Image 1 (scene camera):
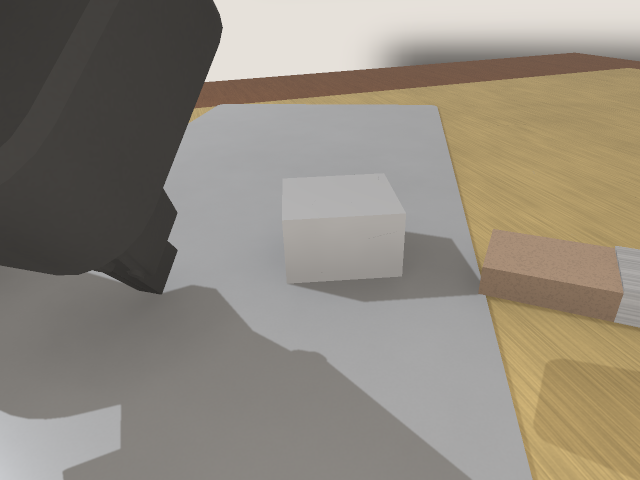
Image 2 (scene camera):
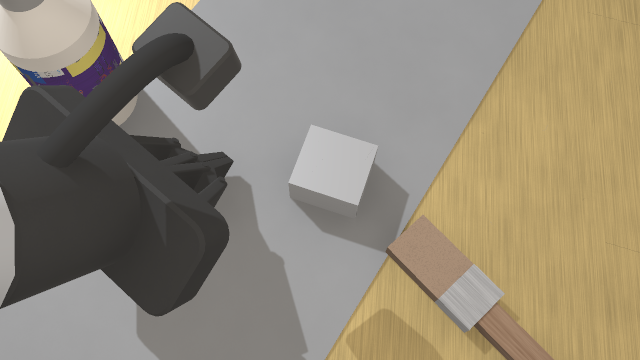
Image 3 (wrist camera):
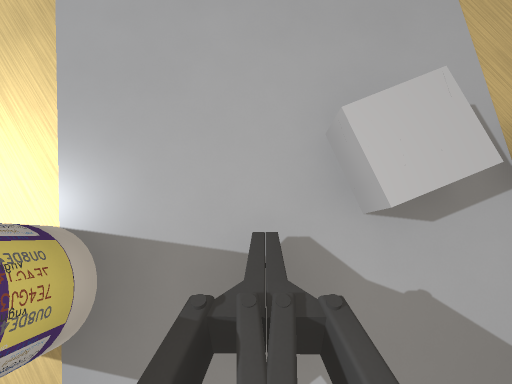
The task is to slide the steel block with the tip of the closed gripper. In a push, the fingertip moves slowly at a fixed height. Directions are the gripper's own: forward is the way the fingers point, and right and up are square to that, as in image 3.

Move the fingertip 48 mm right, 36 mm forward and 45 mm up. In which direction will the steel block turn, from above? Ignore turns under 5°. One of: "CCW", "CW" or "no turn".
CW

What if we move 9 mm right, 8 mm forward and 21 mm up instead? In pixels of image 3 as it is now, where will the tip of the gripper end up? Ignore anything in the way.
(284, 199)
